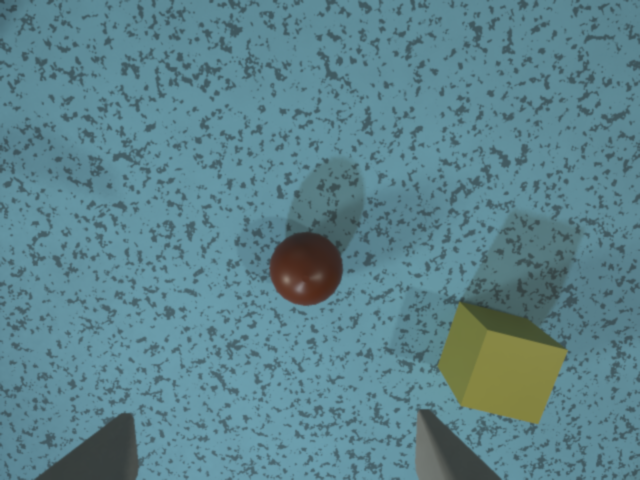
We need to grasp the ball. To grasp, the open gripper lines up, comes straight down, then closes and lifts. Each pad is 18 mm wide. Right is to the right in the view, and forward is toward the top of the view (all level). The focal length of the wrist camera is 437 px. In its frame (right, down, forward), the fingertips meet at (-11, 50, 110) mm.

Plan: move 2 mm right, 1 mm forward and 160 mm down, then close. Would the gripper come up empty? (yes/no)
no

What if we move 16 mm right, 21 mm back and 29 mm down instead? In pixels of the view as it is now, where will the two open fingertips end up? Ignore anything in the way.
(228, 442) and (443, 438)

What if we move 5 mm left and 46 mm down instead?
(173, 358) and (372, 356)
